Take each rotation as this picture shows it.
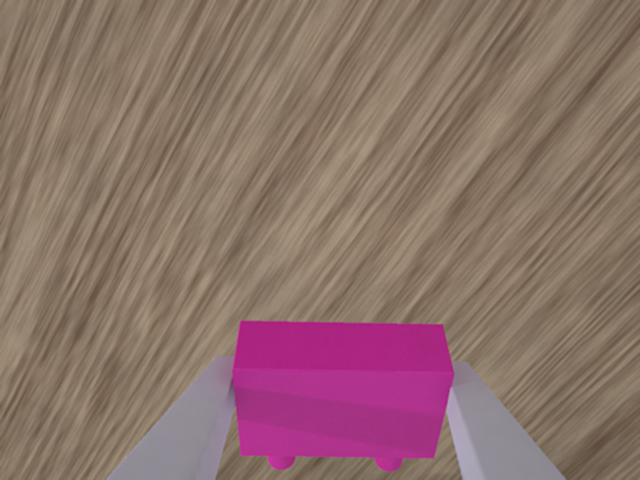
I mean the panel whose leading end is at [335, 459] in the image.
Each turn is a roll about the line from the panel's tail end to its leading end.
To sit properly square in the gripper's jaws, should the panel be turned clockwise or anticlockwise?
clockwise

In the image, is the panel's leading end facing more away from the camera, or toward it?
away
